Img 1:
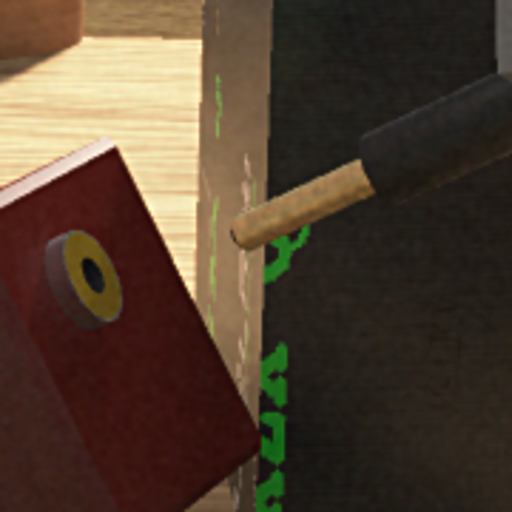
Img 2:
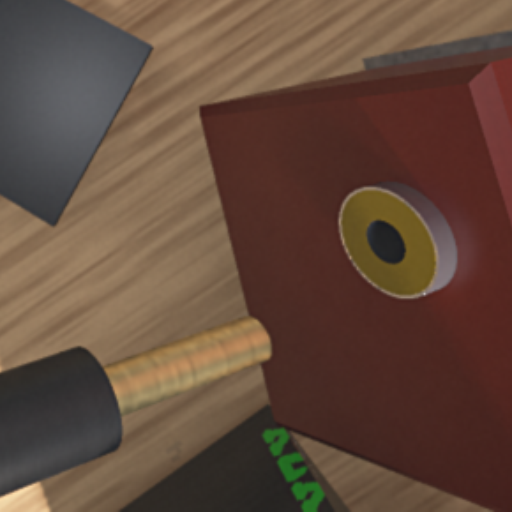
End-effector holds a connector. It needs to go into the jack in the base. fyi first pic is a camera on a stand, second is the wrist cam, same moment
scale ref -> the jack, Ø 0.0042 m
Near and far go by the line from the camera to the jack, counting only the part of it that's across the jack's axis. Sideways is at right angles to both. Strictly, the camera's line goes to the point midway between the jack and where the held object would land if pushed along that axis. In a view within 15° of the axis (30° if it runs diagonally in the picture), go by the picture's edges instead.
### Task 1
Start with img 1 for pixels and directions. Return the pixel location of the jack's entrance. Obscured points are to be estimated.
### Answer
x=92, y=275
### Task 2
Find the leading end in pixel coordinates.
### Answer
x=237, y=236
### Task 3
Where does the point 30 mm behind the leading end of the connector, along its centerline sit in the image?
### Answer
x=478, y=124
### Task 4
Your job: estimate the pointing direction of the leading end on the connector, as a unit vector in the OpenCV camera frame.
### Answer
[-0.81, 0.39, 0.43]
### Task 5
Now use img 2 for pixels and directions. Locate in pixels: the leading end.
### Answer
x=259, y=336
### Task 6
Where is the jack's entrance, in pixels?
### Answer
x=385, y=241
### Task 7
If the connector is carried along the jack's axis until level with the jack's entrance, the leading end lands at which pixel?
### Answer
x=374, y=294
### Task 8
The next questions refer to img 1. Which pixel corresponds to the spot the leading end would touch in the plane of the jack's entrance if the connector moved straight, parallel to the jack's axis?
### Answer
x=124, y=289
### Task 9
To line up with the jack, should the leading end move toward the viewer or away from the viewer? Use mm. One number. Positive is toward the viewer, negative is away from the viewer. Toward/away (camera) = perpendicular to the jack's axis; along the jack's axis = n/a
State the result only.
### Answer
5.5
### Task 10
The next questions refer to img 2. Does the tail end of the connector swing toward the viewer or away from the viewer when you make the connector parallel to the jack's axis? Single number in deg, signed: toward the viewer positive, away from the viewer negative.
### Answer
0.0
